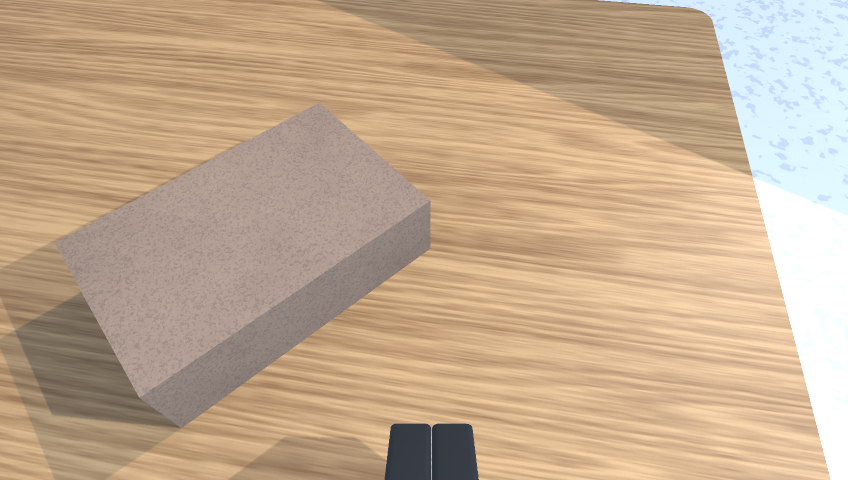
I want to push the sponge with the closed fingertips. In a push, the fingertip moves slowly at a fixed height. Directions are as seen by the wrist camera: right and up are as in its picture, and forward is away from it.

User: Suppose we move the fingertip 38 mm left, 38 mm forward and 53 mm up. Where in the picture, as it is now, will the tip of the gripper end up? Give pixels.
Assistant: (306, 238)

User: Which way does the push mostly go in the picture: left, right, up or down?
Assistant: up

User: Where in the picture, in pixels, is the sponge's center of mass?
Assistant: (258, 245)

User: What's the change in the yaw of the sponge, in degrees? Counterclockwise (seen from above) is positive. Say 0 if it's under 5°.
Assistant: 18

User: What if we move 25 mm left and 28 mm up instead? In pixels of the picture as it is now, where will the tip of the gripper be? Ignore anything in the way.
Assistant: (325, 340)

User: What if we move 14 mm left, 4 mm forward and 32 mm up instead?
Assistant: (374, 324)
